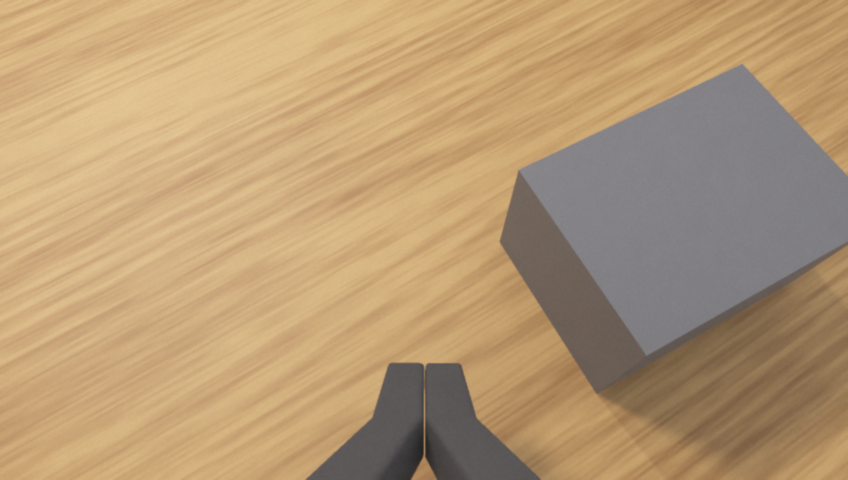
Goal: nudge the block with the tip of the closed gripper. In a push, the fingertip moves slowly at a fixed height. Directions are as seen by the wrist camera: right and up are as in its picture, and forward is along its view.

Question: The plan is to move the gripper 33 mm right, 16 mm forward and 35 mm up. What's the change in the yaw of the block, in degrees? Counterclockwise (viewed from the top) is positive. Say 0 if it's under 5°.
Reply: -13
